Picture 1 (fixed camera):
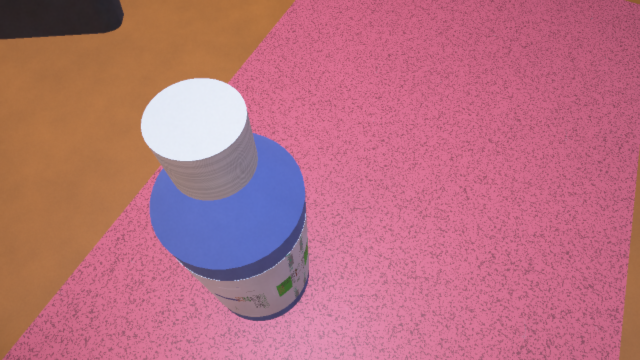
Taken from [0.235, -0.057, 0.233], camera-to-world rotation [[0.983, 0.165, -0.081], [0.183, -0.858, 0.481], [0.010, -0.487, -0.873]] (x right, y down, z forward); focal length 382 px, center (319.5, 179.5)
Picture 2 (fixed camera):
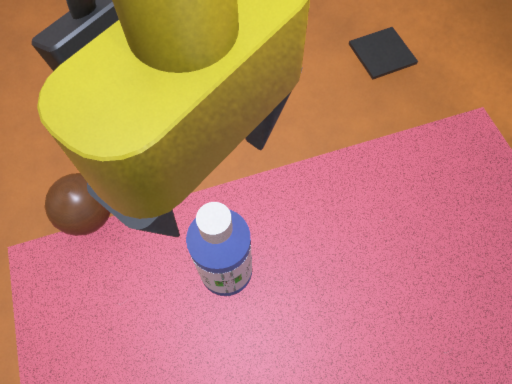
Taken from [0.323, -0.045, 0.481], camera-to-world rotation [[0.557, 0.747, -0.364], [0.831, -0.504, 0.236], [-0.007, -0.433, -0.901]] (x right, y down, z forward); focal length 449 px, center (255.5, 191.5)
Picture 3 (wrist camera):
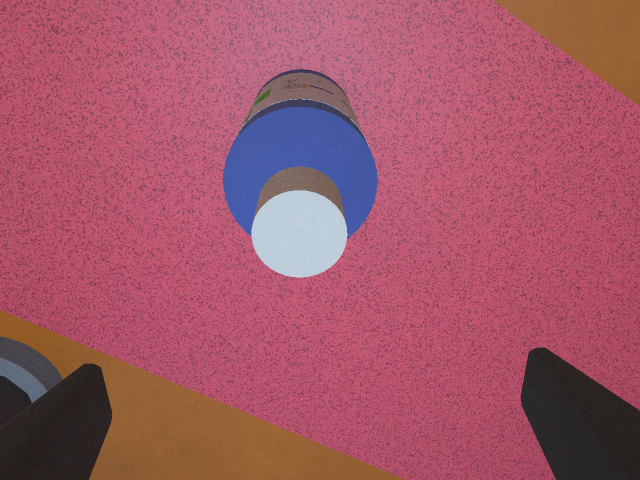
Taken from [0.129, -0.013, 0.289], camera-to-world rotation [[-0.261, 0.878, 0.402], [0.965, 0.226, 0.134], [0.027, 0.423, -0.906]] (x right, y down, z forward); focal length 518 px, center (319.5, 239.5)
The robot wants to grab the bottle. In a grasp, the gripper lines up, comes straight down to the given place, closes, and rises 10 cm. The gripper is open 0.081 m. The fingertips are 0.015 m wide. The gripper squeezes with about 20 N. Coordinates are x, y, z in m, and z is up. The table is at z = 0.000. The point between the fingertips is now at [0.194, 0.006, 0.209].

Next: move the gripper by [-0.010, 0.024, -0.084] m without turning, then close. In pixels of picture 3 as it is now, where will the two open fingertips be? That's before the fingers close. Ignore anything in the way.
[268, 210] and [506, 203]

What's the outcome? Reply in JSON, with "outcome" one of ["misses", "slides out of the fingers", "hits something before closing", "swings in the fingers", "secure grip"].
{"outcome": "hits something before closing"}
